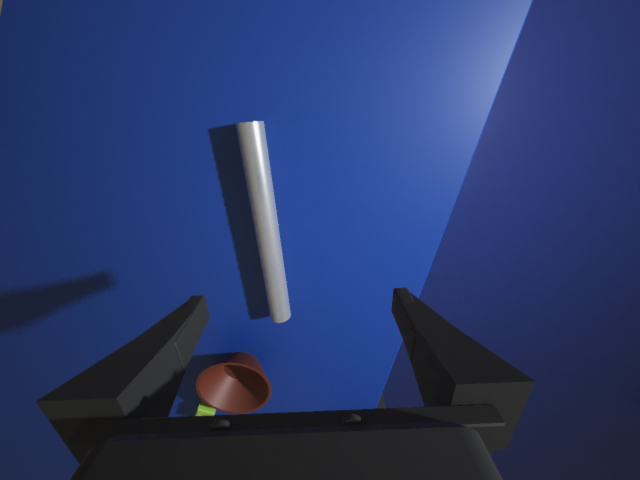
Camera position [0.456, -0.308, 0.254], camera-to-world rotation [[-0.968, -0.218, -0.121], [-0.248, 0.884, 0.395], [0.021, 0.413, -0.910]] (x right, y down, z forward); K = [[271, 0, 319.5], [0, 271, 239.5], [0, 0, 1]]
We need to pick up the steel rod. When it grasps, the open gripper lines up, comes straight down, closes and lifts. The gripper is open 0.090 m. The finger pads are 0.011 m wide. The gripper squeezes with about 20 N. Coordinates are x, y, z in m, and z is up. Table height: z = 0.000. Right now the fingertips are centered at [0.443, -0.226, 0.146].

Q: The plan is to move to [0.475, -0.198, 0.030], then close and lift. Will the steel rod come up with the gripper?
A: No.

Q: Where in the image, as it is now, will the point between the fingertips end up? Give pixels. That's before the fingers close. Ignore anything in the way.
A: [264, 240]
